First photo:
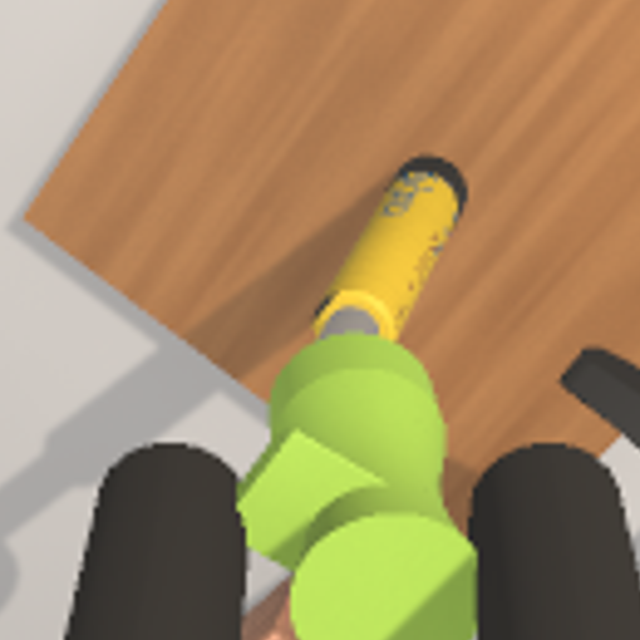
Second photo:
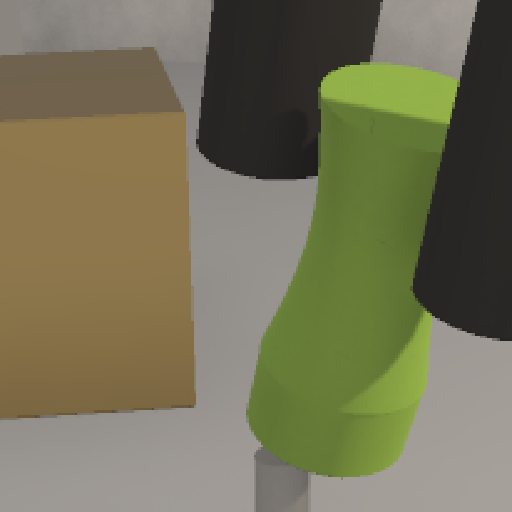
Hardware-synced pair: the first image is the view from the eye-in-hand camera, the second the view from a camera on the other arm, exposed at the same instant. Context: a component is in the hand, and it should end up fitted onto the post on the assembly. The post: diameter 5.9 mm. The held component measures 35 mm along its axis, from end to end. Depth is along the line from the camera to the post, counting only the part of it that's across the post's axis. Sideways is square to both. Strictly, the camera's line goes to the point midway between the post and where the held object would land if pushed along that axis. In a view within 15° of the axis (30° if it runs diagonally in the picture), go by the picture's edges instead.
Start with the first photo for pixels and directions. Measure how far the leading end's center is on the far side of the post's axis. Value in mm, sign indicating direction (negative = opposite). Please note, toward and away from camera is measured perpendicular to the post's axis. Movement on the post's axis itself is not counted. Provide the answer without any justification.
-3.8
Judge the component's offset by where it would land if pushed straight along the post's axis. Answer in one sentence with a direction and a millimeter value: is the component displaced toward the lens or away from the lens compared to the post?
It is displaced 3.8 mm toward the lens.
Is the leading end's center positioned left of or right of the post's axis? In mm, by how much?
Right, 3.6 mm
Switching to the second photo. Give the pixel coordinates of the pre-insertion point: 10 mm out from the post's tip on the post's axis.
(281,366)
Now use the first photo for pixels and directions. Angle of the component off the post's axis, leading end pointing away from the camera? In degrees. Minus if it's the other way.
9
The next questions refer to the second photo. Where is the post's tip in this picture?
(281,454)
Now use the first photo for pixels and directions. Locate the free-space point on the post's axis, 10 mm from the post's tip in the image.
(289,445)
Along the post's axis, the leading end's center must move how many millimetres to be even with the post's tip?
4.4 mm
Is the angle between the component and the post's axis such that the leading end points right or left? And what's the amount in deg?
Left, 17°
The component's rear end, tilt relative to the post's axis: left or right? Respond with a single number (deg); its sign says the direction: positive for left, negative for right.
-17
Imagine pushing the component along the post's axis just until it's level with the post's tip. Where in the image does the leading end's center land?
(361,387)
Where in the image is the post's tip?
(315,399)
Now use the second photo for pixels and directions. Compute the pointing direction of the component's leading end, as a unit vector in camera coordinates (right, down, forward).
[-0.14, 0.75, 0.65]
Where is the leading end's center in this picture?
(325,426)
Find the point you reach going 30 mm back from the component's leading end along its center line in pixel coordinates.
(400,162)
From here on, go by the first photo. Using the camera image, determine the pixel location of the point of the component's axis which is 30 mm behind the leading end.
(382,566)
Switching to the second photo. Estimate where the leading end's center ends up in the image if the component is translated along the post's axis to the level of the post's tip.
(324,465)
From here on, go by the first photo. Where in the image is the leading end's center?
(351,407)
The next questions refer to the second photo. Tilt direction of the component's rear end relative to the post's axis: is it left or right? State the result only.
Right
